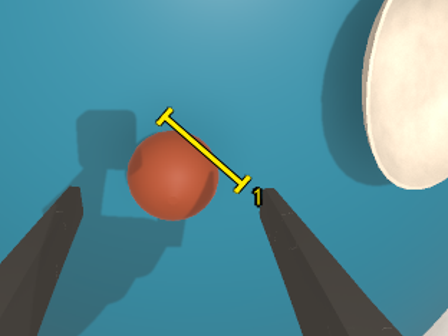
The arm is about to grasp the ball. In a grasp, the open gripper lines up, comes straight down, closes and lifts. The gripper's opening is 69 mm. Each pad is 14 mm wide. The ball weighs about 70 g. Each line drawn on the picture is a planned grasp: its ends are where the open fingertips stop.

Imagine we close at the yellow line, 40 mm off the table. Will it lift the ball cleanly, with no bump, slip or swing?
No.
